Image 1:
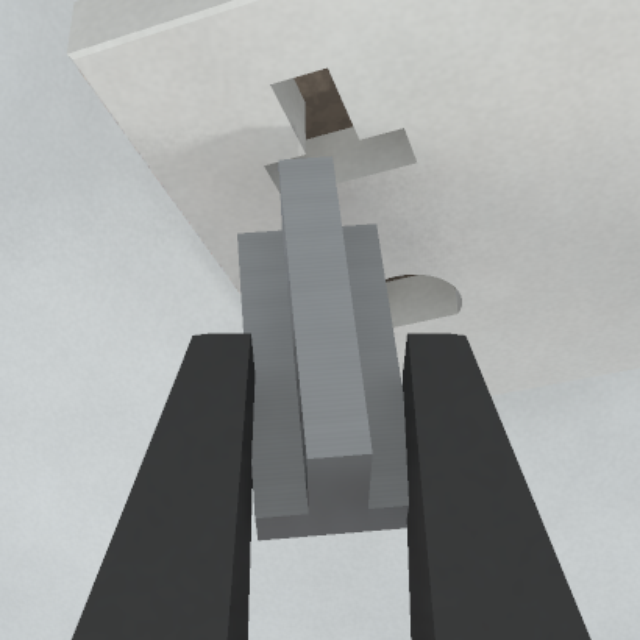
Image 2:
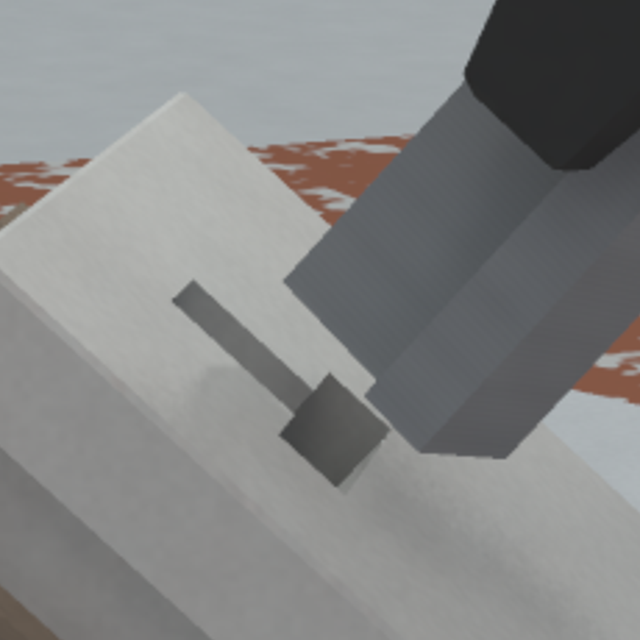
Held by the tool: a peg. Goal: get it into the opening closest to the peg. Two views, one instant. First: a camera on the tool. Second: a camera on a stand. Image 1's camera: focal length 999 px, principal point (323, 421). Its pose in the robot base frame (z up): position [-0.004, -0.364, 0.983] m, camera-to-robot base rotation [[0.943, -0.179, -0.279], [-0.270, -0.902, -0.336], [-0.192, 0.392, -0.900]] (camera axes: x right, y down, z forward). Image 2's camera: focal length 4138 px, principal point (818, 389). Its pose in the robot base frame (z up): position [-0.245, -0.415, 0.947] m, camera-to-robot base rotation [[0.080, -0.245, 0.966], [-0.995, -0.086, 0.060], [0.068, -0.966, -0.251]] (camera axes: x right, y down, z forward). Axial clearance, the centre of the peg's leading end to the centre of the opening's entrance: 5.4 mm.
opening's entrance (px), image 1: (325, 131)
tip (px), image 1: (306, 211)
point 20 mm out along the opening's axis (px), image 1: (331, 308)
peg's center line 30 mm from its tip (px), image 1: (338, 493)
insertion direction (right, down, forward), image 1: [-0.02, -0.88, 0.48]
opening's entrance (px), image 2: (276, 376)
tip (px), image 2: (380, 369)
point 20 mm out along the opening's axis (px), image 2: (516, 122)
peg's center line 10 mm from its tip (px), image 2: (502, 236)
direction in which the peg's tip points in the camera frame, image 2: [-0.68, 0.72, 0.16]
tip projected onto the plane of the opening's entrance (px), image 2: (315, 438)
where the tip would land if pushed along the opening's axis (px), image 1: (305, 167)

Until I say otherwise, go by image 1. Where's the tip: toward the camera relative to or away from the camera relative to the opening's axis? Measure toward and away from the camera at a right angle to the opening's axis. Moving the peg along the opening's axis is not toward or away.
away

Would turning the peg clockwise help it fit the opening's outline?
No.

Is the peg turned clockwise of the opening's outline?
Yes.

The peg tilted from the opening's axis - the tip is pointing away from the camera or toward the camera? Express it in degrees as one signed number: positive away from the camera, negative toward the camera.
2

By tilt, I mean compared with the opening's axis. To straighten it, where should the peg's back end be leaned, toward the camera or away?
It should be leaned away from the camera.

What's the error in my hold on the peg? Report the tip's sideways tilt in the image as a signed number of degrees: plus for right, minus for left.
-4°

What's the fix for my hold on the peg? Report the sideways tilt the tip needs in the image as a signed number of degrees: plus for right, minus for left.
4°

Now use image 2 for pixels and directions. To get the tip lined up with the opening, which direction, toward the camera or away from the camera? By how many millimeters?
away, 3 mm

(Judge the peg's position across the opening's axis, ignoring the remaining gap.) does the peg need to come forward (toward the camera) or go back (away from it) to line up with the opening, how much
back, 3 mm
